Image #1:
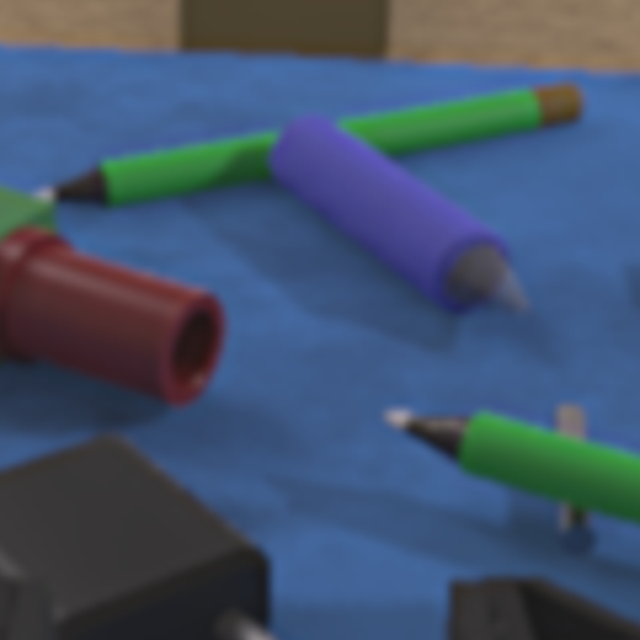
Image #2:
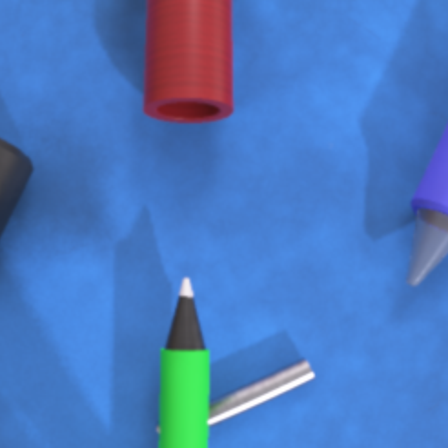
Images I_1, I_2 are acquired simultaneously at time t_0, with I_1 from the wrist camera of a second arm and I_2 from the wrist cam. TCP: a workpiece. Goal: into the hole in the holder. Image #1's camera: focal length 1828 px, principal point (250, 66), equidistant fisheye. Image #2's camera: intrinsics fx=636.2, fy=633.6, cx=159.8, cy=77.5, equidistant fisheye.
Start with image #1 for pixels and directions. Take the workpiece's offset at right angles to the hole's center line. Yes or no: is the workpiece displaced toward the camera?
No

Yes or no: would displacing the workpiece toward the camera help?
Yes

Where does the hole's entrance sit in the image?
(194, 350)

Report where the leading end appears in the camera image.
(386, 417)

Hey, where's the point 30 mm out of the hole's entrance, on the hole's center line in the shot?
(362, 402)

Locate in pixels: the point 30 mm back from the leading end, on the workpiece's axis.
(572, 472)

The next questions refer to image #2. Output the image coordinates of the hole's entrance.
(188, 111)

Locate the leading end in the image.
(186, 278)

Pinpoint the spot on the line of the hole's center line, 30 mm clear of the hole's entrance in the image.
(185, 257)

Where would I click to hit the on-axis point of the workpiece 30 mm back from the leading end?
(183, 425)

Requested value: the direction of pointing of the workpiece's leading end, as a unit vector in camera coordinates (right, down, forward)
[0.02, -0.94, 0.33]

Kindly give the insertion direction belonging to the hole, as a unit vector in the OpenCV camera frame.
[0.02, -0.94, 0.33]

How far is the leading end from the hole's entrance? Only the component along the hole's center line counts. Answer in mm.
34.1 mm

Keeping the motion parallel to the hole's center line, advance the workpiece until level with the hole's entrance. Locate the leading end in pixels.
(188, 113)

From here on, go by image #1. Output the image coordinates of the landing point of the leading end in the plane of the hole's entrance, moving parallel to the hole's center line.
(194, 357)

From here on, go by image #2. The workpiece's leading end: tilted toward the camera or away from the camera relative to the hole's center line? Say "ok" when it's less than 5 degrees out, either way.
ok
